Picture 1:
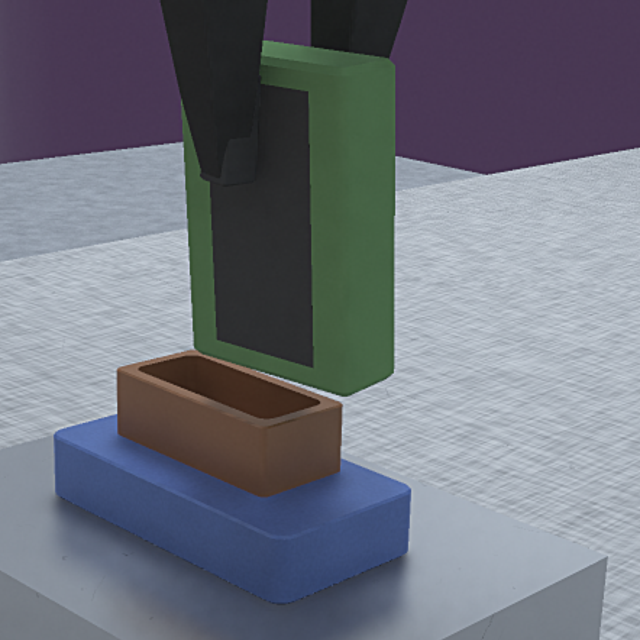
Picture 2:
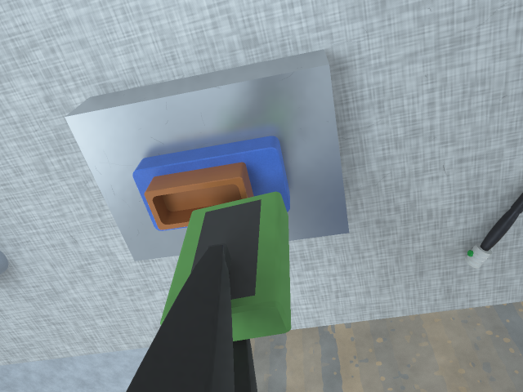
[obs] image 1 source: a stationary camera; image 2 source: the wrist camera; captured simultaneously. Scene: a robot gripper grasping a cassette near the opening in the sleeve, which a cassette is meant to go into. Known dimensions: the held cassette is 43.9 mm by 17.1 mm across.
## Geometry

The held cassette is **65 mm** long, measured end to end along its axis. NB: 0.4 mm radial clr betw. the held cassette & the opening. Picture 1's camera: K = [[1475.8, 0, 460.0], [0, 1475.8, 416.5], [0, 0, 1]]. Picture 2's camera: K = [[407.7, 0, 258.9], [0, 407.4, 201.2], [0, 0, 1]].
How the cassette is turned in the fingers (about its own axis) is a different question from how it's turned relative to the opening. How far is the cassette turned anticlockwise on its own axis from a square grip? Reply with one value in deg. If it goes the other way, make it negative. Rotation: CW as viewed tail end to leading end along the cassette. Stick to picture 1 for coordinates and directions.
5
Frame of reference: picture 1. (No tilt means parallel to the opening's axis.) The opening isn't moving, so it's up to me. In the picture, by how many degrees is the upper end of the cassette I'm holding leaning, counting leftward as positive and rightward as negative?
3°
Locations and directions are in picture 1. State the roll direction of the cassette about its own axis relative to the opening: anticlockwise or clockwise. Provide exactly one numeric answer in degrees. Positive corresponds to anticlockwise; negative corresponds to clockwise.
5
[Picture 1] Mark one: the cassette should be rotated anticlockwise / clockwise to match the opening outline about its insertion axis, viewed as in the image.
clockwise
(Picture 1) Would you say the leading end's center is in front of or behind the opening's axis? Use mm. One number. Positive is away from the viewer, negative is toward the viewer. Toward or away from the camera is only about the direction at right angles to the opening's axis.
-17.4
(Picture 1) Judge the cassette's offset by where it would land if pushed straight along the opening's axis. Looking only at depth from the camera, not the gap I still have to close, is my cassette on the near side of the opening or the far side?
It's on the near side.
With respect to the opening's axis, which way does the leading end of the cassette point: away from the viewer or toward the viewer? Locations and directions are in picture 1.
Away
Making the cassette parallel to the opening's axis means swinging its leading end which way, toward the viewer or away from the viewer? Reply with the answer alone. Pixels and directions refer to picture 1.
Toward
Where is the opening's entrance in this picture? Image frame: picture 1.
(227,385)
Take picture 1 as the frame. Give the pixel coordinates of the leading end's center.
(292,365)
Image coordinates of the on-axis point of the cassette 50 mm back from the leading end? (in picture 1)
(286,128)
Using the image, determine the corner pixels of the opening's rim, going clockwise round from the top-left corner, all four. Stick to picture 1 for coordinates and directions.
(132,368), (193,353), (326,402), (265,420)
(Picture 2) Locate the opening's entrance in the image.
(198,205)
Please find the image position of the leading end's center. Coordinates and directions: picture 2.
(240,213)
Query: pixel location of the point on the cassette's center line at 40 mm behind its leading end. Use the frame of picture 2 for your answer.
(231,275)
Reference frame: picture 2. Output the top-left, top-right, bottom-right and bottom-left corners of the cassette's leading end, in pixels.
(194,211), (277,191), (285,215), (205,233)
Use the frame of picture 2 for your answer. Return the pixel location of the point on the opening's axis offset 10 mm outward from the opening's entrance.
(194,216)
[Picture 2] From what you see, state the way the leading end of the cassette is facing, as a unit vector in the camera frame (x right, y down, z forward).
[0.04, -0.59, 0.81]
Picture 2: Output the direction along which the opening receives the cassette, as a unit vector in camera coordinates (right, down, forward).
[0.06, -0.54, 0.84]
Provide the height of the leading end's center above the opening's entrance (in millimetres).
10.8 mm
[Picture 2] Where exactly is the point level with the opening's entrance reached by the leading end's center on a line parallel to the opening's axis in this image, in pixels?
(242,201)
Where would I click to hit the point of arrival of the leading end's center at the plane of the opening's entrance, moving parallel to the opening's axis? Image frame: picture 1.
(291,413)
